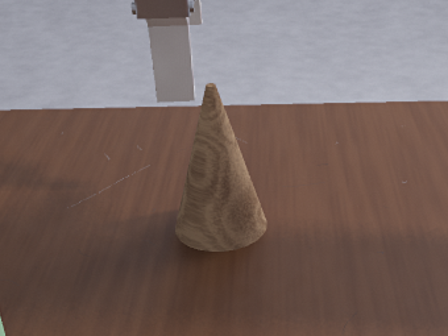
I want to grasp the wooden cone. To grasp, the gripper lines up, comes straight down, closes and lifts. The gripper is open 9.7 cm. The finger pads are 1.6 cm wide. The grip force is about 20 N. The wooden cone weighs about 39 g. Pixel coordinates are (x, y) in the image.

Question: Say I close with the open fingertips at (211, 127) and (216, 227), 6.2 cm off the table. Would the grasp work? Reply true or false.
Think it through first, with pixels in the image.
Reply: Way in: a finger hits the wooden cone at (213, 87).
Answer: false
